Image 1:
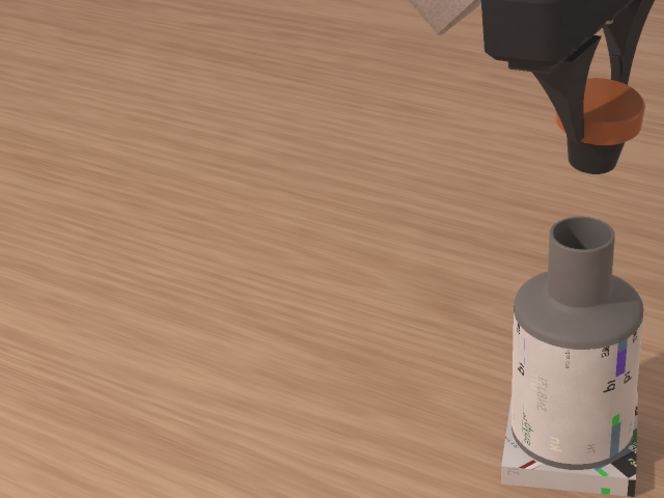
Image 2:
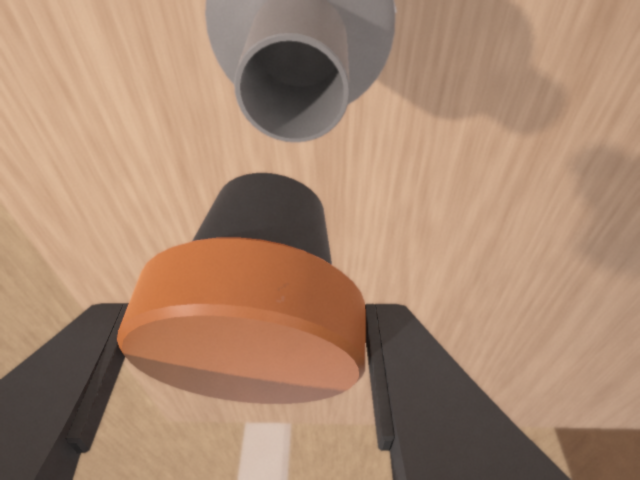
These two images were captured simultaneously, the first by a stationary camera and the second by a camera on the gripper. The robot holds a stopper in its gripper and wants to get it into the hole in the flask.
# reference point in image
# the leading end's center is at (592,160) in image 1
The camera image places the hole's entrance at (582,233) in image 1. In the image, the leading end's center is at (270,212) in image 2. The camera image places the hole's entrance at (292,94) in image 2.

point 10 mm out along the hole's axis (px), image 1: (582,215)
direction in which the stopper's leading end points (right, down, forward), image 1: [0.00, 0.78, 0.63]
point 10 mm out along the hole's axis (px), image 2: (289,113)
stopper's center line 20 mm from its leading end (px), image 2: (255,300)
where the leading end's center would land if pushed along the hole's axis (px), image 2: (286,106)
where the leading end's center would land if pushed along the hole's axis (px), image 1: (587,237)
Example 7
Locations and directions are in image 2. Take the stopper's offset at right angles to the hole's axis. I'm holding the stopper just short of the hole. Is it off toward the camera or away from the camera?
It's off away from the camera.
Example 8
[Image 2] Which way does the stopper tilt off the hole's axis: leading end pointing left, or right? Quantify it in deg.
1° right
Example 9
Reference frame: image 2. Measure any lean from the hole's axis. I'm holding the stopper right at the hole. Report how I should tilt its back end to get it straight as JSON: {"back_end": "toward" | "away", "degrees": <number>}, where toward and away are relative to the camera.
{"back_end": "toward", "degrees": 6}
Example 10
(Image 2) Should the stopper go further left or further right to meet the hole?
right
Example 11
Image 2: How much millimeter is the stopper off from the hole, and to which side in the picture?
1 mm to the left
